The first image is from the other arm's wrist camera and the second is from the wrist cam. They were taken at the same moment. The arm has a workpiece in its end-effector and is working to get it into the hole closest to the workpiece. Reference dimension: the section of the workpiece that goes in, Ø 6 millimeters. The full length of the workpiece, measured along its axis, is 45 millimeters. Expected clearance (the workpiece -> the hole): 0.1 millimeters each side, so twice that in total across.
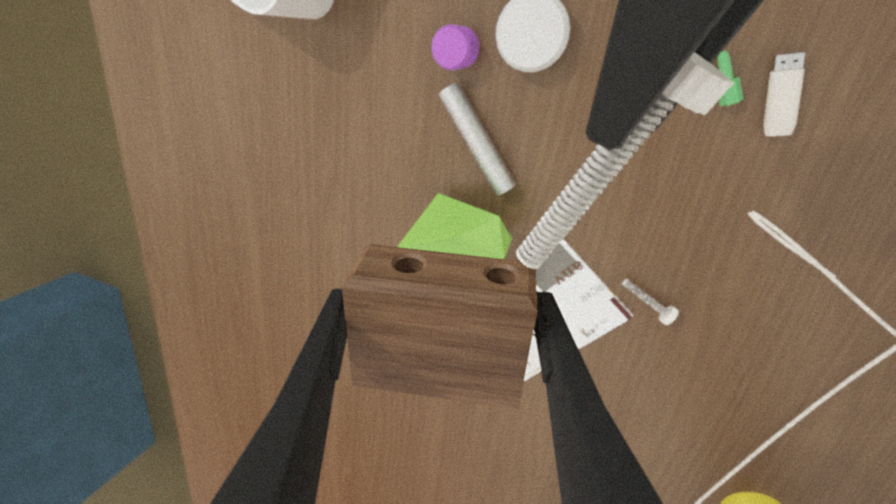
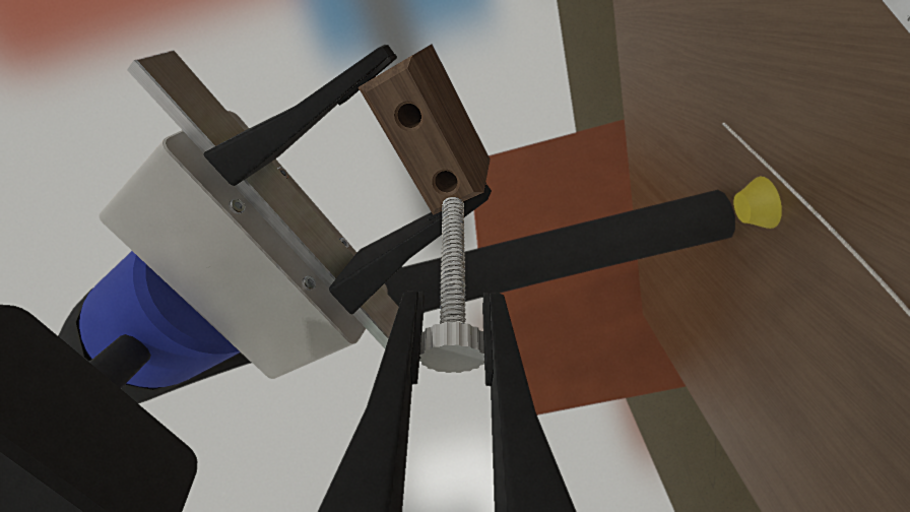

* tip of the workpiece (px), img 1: (528, 258)
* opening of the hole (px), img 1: (501, 273)
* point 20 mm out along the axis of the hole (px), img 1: (512, 186)
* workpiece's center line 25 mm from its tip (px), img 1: (605, 162)
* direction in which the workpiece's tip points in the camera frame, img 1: [-0.43, 0.67, 0.60]
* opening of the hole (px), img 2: (445, 182)
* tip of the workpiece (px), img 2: (453, 203)
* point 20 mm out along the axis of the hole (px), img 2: (433, 212)
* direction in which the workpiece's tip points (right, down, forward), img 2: [0.00, -0.80, 0.60]
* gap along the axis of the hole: 4.3 mm
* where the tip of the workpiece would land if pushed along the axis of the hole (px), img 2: (455, 197)
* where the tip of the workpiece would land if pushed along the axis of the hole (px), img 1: (525, 275)

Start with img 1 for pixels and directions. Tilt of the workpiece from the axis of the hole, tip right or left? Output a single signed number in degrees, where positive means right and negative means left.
-24.2

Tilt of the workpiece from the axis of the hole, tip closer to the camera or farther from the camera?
farther

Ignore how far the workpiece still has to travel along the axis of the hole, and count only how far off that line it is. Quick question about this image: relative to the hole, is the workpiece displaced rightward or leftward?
It's displaced rightward.

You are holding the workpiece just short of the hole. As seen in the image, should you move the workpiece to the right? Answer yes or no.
No
